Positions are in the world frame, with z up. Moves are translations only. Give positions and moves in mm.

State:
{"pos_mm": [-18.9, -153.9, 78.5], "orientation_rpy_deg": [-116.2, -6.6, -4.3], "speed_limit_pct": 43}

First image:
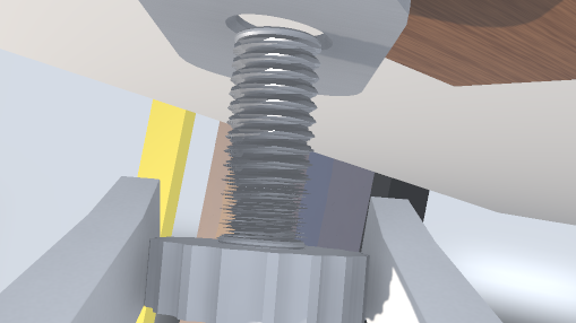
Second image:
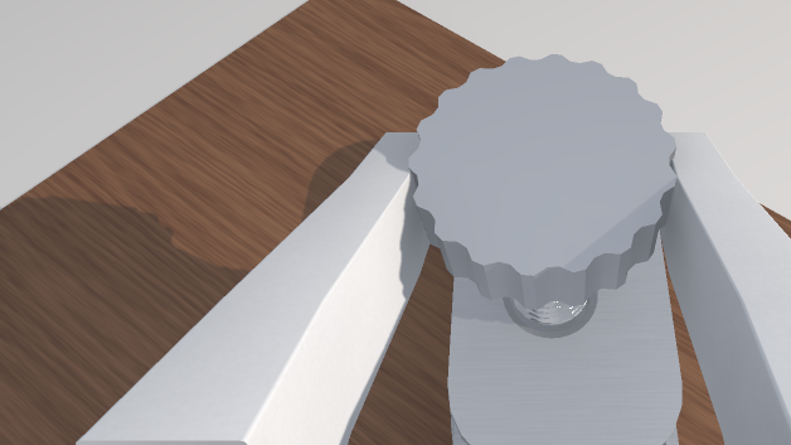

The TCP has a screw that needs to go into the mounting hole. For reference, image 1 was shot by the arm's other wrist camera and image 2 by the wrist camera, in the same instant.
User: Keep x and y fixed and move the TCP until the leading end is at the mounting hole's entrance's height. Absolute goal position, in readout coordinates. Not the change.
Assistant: [-18.9, -153.9, 77.3]
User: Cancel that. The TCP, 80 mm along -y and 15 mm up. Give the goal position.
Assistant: [-18.9, -233.9, 93.5]
